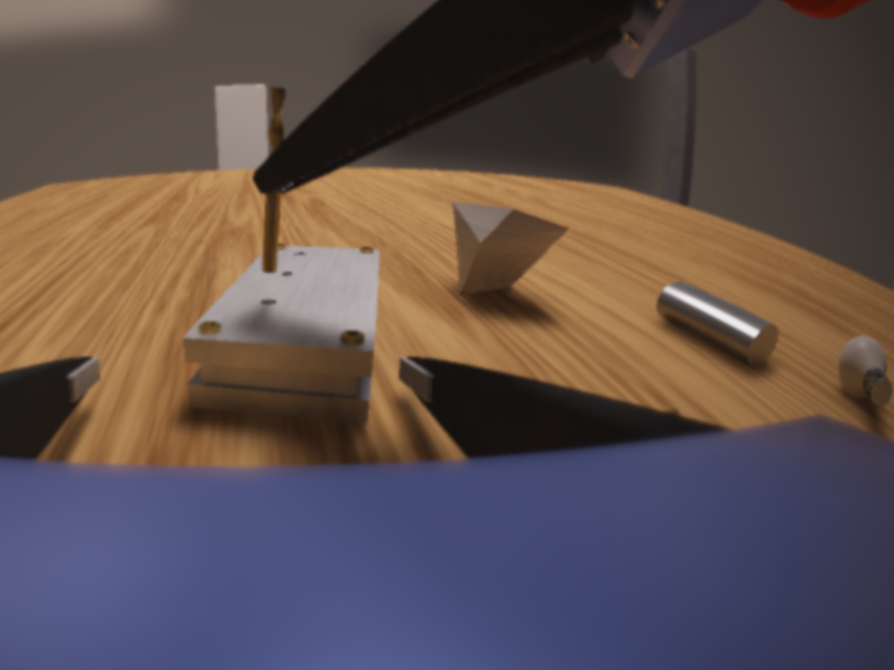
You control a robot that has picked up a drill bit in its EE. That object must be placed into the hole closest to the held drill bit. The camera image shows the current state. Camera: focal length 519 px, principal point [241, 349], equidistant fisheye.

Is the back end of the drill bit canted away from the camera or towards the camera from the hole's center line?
Away
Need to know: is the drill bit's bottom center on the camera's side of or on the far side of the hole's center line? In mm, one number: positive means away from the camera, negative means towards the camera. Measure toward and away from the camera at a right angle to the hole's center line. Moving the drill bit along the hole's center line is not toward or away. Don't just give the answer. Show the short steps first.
Bottom at [269, 272], hole at [268, 301]
Gap along the axis ≈ 9.5 mm
Pushed straight in, it lands at [269, 302]
Its miss has a component of 1.0 px towards the camera
Scale that way ≈ 1.08 px/mm
Offset = 1.0 / 1.08 = 0.9 mm
Answer: -0.9
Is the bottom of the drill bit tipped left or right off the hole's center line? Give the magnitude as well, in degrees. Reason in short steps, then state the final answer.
Bottom at [269, 272]
50 mm back along its center line: [277, 102]
If it were straight, that would be at [264, 100]
The difference has a component of 13.8 px right
At about 3.59 px/mm, that's 13.8 / 3.59 = 3.8 mm
Its back end leans asin(3.8 / 50) = 4° that way, so its bottom points left
Answer: Left, 4°
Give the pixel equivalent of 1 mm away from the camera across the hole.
1.1
